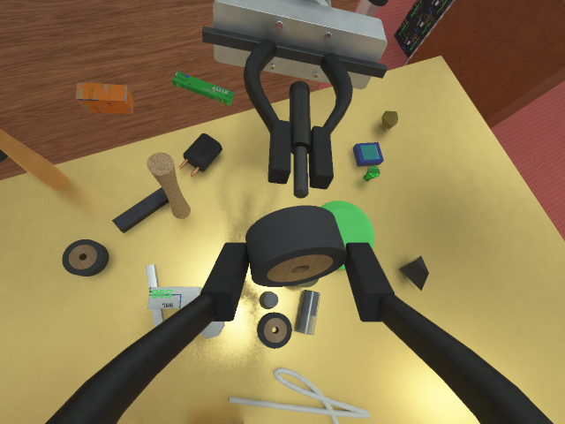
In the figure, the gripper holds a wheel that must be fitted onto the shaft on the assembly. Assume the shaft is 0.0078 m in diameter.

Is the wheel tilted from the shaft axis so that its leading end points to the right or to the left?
left
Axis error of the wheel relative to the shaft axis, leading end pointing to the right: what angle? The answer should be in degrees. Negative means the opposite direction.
-13
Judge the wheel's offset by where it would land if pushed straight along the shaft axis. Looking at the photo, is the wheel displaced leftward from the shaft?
Yes
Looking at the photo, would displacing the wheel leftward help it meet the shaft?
No
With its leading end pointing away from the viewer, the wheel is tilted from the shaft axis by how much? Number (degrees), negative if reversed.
1
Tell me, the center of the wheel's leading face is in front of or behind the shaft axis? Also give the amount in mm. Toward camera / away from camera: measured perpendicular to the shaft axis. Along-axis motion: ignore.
5.1 mm in front
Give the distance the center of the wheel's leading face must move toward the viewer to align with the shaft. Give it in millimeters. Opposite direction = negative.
-5.1
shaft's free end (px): (300, 195)
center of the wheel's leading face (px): (290, 230)
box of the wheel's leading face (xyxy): [245, 204, 334, 250]
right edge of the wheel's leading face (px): (334, 221)
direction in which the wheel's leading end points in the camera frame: [-0.21, -0.84, 0.50]
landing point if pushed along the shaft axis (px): (290, 190)
